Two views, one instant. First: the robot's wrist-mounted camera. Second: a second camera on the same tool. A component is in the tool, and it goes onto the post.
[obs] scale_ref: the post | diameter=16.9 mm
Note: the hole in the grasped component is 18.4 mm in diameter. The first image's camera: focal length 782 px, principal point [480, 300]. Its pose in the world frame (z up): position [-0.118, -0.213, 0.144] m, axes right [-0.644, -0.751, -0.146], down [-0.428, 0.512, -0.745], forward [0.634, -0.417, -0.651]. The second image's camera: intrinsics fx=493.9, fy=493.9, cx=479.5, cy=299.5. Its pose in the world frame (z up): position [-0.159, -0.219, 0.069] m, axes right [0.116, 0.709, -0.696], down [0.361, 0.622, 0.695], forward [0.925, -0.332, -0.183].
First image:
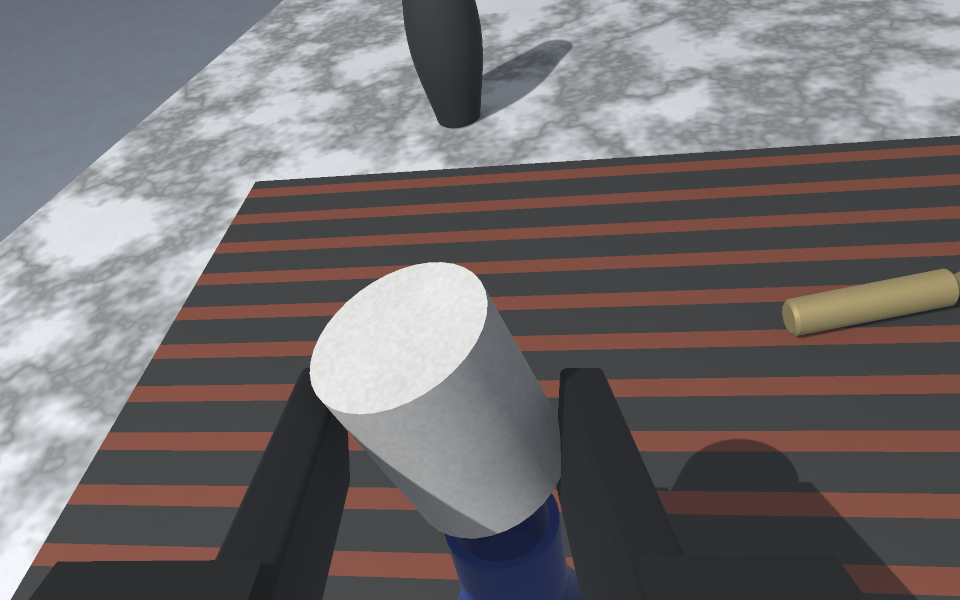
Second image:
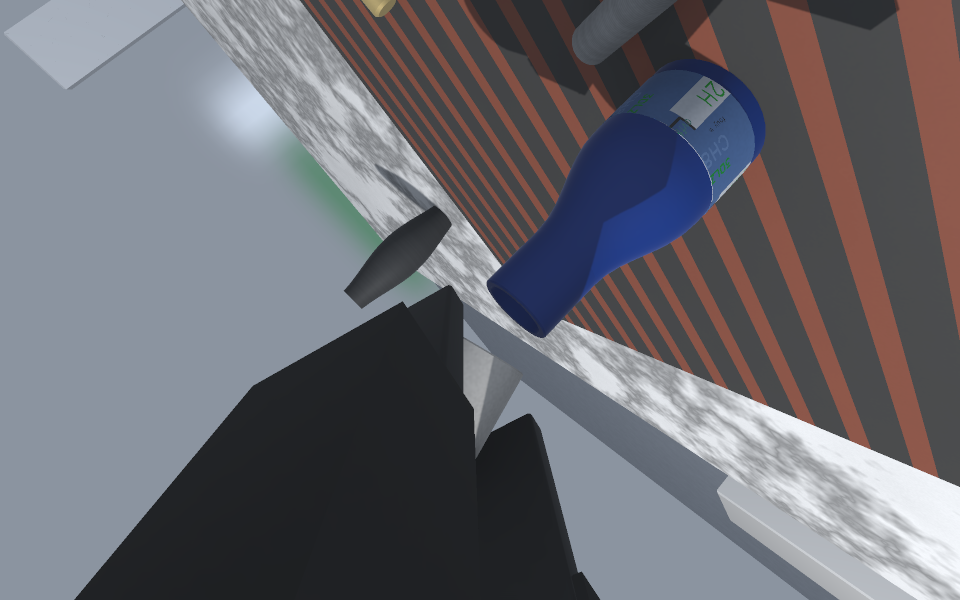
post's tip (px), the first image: [500, 517]
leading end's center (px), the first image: [488, 462]
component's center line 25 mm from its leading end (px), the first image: [406, 346]
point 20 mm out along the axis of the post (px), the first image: [480, 429]
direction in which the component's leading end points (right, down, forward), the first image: [0.39, 0.67, 0.63]
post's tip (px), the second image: [514, 310]
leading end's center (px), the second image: [476, 346]
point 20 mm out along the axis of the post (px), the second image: [446, 379]
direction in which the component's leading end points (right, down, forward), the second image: [0.51, -0.86, 0.11]
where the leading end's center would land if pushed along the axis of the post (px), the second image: [511, 309]
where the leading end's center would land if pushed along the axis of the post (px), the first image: [498, 507]
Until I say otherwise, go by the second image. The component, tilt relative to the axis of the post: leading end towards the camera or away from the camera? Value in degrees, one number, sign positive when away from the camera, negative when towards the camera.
-5
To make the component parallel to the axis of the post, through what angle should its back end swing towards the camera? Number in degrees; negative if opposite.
5
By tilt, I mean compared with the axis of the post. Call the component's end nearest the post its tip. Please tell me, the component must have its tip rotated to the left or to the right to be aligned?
To the right.
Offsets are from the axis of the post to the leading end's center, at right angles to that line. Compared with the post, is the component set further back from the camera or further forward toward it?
Further back
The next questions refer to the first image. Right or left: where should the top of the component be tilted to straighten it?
right
